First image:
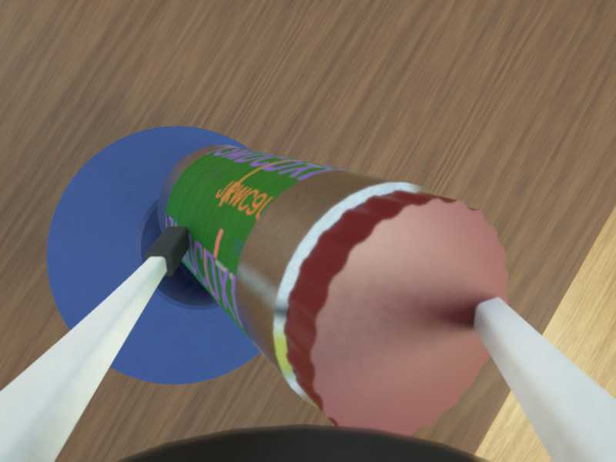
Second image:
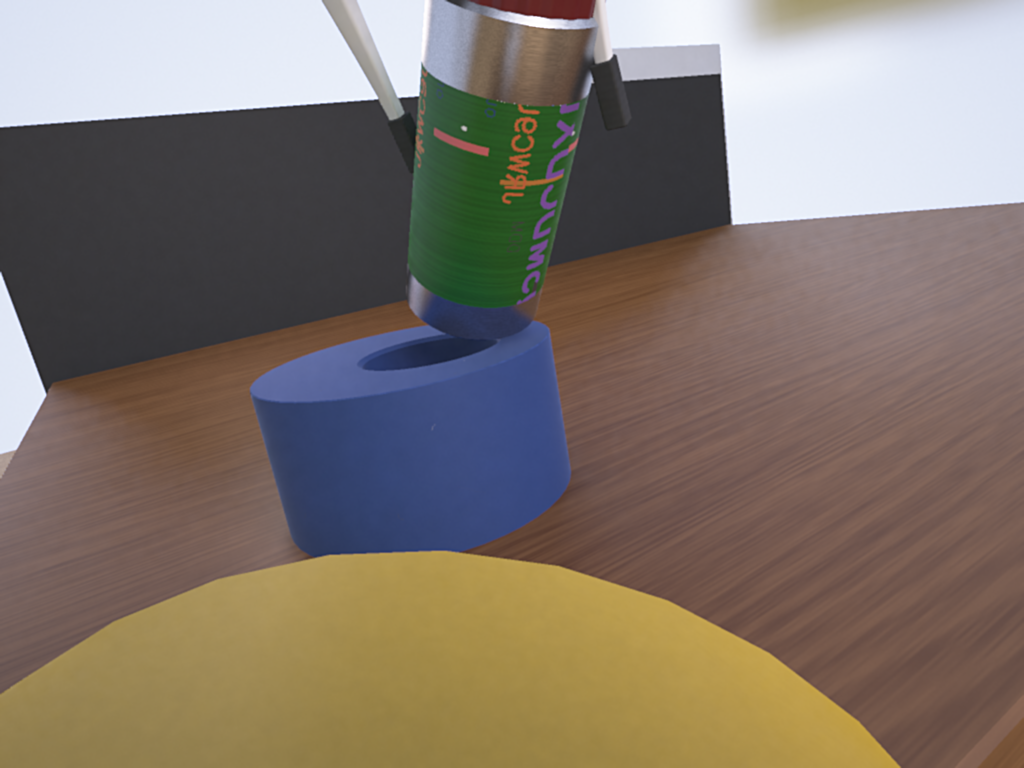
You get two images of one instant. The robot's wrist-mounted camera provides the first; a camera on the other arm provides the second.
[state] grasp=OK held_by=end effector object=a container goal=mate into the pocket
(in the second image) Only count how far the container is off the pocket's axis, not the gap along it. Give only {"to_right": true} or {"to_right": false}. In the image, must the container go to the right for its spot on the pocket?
{"to_right": false}
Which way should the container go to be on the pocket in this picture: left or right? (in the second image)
left
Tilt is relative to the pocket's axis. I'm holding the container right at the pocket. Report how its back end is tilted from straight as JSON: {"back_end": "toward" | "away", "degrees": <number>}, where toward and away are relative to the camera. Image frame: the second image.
{"back_end": "toward", "degrees": 30}
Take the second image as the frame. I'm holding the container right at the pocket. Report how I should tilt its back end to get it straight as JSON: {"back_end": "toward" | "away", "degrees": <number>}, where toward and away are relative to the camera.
{"back_end": "away", "degrees": 30}
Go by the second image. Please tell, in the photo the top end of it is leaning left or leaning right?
right
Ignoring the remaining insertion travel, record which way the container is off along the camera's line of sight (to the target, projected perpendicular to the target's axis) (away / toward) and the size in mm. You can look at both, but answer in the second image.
Away, 7 mm
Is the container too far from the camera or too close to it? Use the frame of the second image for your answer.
Too far from the camera, by 7 mm.
